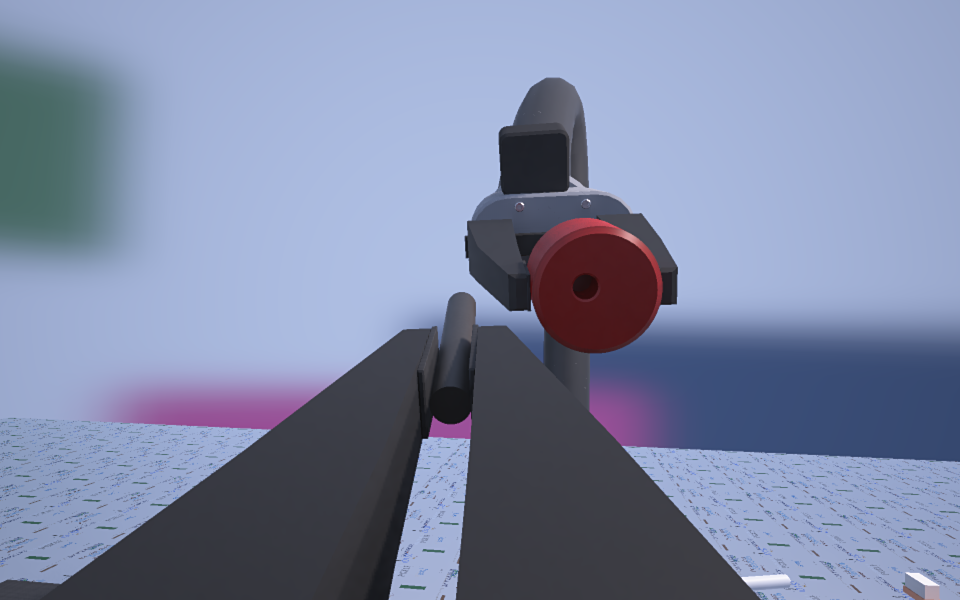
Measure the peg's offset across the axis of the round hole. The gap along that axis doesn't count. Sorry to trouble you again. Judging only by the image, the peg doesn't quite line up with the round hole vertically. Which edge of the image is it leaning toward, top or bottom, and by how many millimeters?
Top, 1.0 mm

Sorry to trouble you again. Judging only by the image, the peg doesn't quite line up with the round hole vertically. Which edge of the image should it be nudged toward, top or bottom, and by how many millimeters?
Bottom, 1.0 mm

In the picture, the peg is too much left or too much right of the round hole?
Too much left

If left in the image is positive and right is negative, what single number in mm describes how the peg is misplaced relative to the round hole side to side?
+37.1 mm

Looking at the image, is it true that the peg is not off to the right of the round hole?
Yes

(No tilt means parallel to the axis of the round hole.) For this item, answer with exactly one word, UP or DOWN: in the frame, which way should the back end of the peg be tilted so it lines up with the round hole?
UP

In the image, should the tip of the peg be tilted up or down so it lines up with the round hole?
down
